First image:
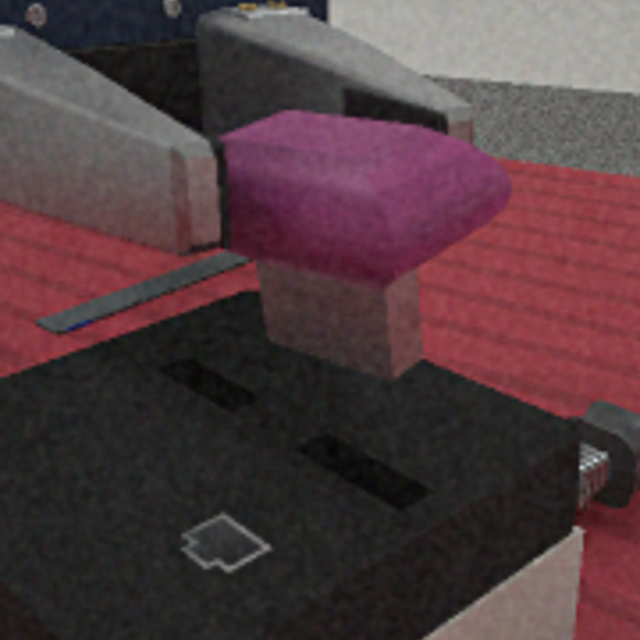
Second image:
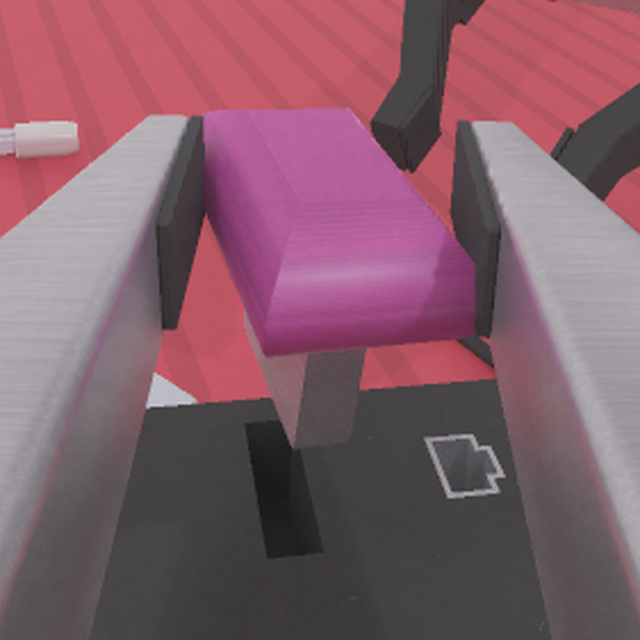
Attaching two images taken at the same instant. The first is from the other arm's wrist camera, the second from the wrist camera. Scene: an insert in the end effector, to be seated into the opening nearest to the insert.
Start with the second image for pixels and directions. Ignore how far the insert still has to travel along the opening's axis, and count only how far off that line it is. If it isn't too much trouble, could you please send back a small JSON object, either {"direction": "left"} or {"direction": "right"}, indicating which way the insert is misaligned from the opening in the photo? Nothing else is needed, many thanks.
{"direction": "right"}

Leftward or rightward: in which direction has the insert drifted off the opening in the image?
Rightward

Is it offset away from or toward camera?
Toward

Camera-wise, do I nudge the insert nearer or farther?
farther

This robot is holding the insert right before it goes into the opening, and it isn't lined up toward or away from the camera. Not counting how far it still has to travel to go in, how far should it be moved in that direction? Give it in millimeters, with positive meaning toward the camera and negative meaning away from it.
-3 mm

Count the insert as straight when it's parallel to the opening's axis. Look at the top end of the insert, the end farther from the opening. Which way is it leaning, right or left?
Right

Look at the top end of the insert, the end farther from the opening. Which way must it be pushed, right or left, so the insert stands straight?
Left

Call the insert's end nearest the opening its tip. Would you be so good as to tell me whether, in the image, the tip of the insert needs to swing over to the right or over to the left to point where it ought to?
It needs to swing 4° over to the right.

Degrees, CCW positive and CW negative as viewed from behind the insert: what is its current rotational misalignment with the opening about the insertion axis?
7°

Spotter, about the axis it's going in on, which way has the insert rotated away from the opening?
Counterclockwise

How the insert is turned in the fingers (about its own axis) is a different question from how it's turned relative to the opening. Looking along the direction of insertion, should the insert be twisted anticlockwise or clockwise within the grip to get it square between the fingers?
clockwise

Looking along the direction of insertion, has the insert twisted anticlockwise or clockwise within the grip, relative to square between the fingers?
anticlockwise
